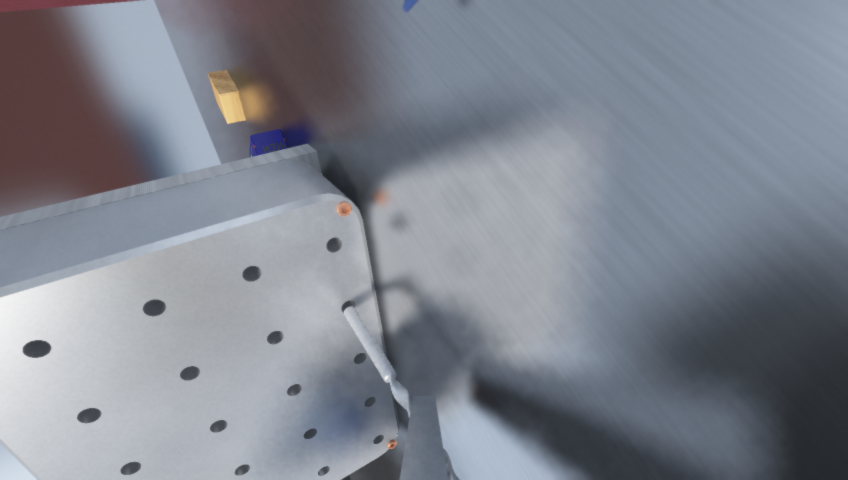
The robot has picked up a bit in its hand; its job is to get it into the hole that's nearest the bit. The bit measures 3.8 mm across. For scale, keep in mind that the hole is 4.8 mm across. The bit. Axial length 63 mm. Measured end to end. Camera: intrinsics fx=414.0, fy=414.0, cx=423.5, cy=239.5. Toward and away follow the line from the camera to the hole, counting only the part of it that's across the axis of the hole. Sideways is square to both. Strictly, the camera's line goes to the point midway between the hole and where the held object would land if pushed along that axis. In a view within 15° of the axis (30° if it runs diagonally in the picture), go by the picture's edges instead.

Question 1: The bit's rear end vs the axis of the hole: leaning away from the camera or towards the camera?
away

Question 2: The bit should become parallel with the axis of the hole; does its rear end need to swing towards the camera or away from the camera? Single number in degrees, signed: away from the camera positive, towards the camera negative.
-9
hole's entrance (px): (348, 306)
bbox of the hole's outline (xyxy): [341, 300, 355, 313]
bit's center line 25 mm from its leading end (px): (385, 369)
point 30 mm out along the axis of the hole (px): (390, 367)
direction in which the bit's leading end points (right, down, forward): [-0.52, -0.53, 0.66]
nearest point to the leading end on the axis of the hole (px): (350, 309)
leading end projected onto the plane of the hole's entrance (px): (347, 307)
